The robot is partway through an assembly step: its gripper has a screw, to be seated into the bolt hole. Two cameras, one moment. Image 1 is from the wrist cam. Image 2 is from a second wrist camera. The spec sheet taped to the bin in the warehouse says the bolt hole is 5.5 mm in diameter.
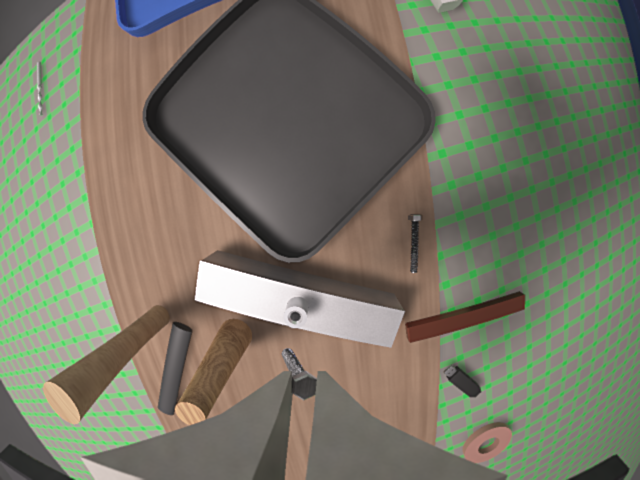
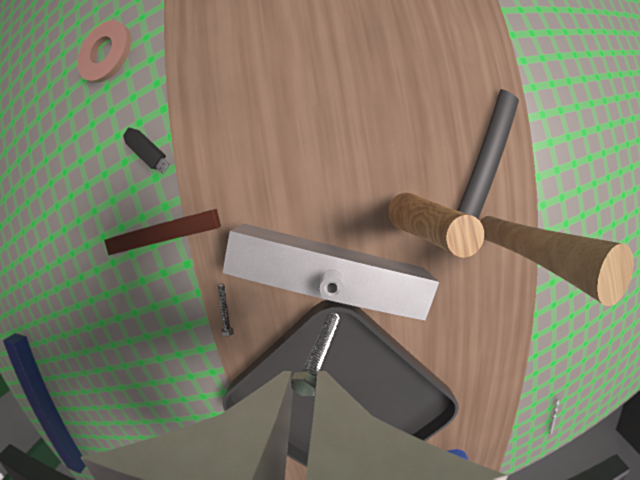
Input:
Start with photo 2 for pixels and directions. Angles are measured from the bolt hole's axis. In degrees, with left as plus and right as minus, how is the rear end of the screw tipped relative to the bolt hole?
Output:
+16.3°
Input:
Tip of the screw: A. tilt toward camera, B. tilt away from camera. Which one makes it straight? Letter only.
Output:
B
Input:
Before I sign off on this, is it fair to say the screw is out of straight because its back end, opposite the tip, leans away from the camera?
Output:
Yes
